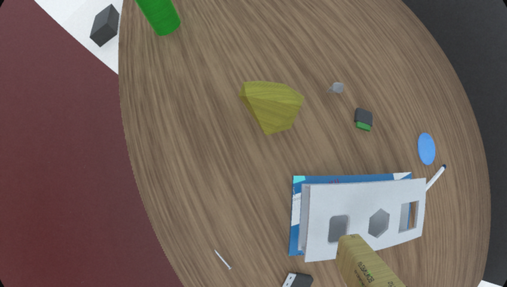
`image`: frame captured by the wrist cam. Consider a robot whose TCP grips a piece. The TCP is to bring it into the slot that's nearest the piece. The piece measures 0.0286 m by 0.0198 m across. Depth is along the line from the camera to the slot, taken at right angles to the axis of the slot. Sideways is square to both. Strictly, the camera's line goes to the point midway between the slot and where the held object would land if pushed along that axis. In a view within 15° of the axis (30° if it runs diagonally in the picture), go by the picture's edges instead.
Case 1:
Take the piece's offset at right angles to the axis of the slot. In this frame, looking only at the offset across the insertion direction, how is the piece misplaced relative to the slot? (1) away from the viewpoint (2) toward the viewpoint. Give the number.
2
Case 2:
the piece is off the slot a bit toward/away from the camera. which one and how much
toward, 4 mm
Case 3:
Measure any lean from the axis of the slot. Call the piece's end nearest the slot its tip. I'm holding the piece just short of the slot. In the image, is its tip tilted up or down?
Up
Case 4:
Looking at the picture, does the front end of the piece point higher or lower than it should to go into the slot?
higher
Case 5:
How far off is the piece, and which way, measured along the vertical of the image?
10 mm toward the bottom
